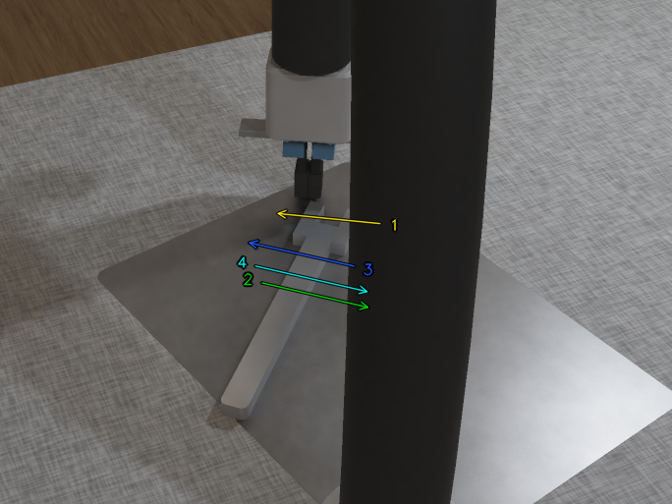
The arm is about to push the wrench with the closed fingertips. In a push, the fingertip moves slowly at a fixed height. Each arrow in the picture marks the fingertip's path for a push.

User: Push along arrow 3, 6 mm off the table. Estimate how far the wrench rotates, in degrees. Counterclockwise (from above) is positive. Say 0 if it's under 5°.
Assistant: 32
